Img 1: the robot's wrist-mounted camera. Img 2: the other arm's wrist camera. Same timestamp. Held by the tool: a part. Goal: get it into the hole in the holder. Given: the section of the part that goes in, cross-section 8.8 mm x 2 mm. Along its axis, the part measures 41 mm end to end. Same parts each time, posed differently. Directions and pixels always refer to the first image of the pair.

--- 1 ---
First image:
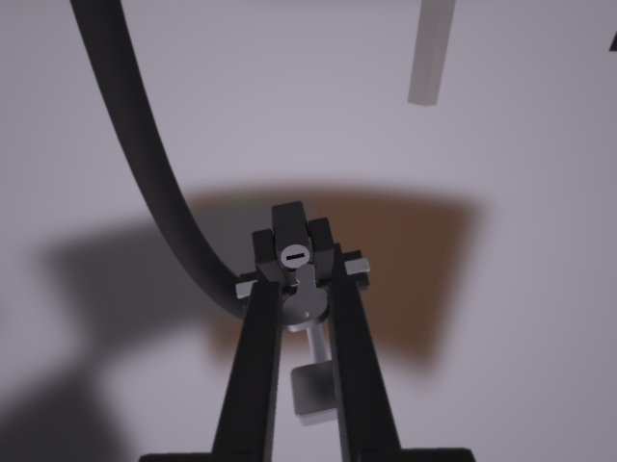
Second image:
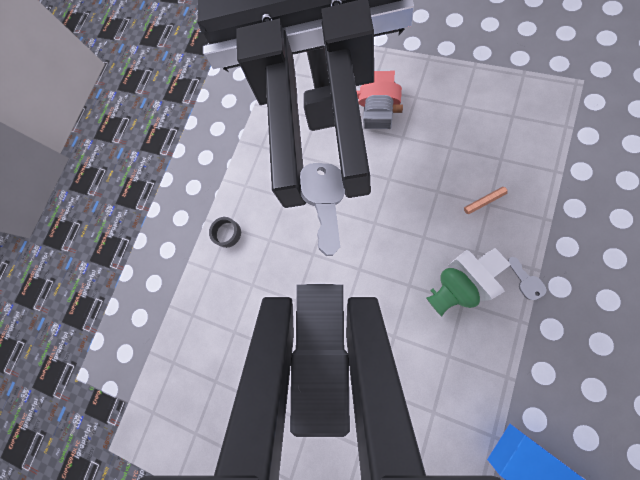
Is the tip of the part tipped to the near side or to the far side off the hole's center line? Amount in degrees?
far side, 6°

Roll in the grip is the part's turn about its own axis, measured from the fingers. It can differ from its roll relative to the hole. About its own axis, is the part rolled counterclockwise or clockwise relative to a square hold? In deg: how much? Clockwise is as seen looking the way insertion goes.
counterclockwise, 21°

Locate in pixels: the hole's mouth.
(295, 256)

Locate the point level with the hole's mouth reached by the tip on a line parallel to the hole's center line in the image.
(302, 251)

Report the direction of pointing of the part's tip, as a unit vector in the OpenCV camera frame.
[-0.02, -0.43, 0.90]

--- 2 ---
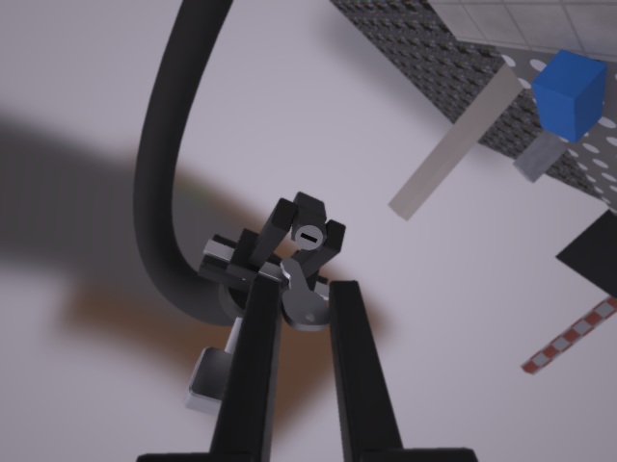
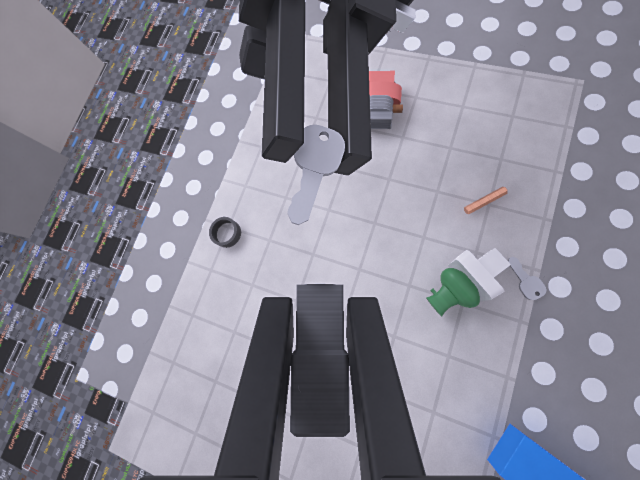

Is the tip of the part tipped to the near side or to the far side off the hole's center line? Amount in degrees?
near side, 9°

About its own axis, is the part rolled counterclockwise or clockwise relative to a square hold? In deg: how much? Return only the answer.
clockwise, 20°

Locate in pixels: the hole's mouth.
(308, 237)

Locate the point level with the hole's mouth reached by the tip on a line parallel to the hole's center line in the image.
(289, 237)

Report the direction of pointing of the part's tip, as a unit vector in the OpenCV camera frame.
[-0.27, -0.55, 0.79]

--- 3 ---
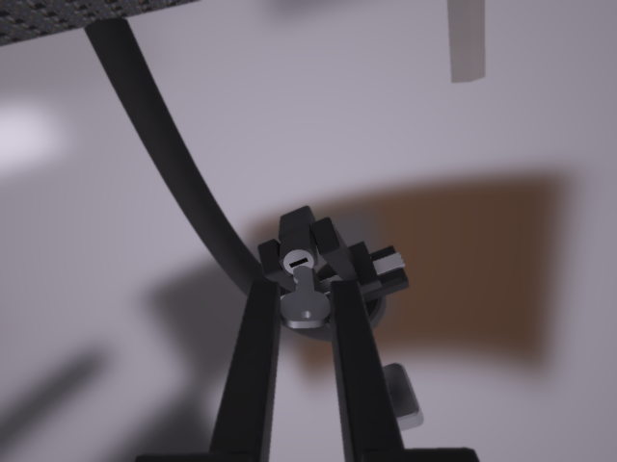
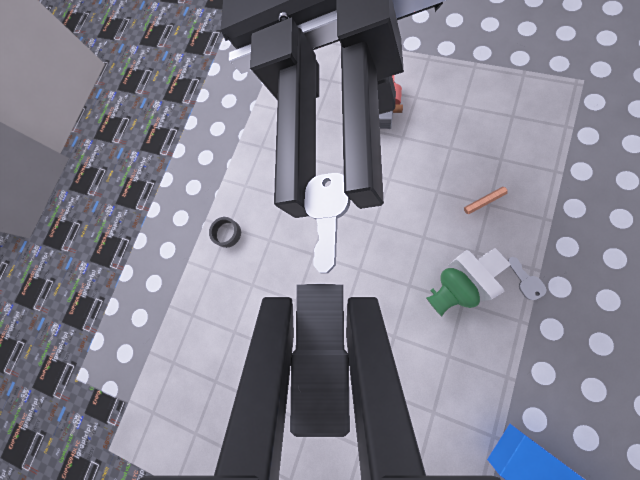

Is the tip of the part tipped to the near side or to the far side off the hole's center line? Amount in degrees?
far side, 4°

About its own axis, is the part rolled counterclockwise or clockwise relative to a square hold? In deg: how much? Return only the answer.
0°

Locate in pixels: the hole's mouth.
(298, 262)

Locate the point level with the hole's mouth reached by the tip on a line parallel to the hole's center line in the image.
(301, 262)

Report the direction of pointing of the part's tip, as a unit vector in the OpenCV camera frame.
[-0.06, -0.40, 0.91]
